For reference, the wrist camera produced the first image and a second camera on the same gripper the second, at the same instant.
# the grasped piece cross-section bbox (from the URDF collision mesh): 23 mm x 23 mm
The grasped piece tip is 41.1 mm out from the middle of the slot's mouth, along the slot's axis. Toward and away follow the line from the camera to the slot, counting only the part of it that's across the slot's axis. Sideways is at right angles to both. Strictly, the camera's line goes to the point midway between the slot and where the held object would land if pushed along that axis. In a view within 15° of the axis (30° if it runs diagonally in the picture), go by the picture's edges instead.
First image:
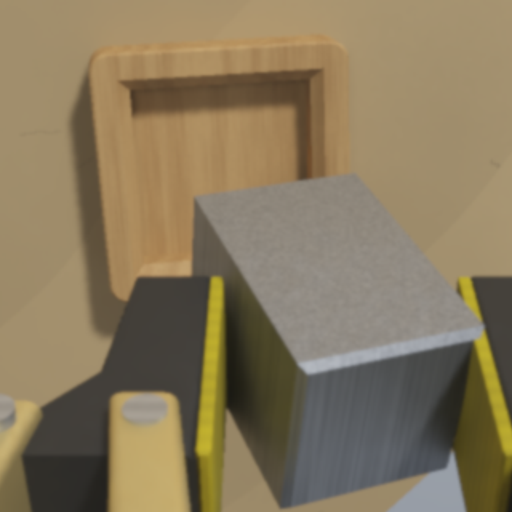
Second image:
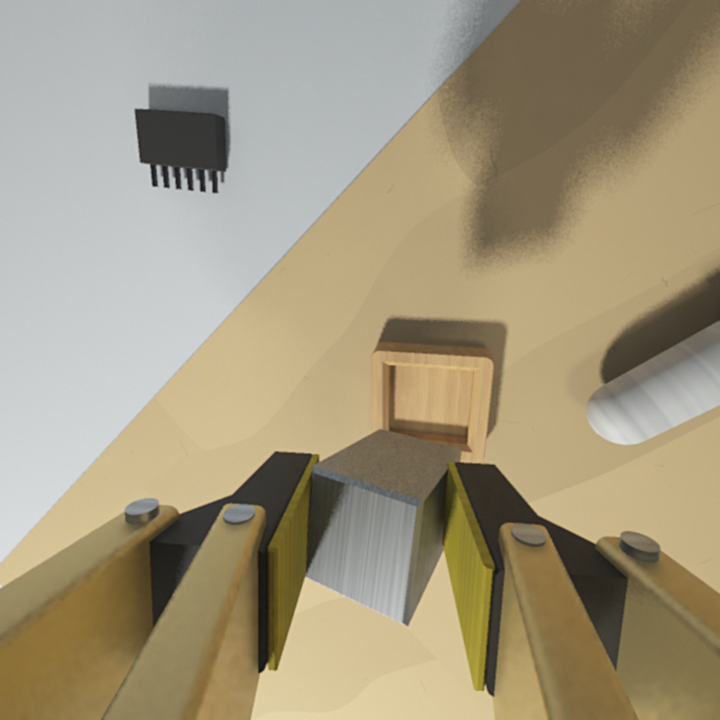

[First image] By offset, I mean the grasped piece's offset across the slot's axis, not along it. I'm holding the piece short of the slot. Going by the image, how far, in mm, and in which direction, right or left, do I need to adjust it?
0.8 mm, left
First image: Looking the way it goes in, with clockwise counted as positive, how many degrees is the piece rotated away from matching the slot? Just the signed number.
+1.9
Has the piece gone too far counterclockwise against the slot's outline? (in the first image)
No
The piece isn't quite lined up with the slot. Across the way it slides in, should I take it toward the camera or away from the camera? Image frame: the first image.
toward
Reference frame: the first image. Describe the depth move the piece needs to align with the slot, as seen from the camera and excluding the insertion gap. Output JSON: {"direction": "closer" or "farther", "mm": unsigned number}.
{"direction": "closer", "mm": 0.8}
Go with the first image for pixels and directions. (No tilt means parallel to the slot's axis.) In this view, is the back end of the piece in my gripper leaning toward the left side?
No
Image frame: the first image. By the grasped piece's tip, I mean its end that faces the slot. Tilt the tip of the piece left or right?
Right
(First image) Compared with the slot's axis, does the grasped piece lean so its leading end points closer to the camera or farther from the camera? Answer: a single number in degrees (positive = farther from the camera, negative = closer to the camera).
-21.2
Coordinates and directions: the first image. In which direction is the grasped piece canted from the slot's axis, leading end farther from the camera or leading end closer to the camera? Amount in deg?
21.2 degrees closer
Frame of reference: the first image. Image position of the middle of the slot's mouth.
(226, 176)
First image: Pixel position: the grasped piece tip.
(267, 252)
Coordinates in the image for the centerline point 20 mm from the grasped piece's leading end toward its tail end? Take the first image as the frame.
(326, 340)
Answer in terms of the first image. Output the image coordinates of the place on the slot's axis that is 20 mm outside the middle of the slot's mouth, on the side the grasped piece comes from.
(241, 208)
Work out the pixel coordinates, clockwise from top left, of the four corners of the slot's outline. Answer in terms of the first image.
(129, 92), (312, 80), (315, 253), (144, 267)
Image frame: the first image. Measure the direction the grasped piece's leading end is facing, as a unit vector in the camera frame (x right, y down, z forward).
[-0.37, -0.61, 0.70]
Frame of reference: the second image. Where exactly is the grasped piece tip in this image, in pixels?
(414, 478)
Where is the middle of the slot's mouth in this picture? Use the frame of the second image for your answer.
(428, 407)
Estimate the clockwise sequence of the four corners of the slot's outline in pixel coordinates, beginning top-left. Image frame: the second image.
(387, 366), (474, 372), (467, 447), (387, 438)
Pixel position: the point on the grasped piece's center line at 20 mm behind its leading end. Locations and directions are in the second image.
(387, 508)
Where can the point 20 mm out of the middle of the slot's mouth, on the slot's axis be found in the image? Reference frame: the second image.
(424, 437)
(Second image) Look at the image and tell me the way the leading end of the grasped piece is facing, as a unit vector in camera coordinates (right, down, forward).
[0.43, -0.01, 0.90]
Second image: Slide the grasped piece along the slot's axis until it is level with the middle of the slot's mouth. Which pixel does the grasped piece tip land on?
(425, 406)
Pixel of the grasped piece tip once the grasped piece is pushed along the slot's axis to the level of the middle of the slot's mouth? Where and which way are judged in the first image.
(232, 178)
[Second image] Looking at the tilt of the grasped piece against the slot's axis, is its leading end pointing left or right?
Right
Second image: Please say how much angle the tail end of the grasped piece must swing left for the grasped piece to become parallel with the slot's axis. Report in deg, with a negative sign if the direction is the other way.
-14.3
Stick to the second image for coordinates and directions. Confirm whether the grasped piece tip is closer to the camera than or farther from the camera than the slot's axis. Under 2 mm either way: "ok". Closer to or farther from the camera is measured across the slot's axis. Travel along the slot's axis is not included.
ok
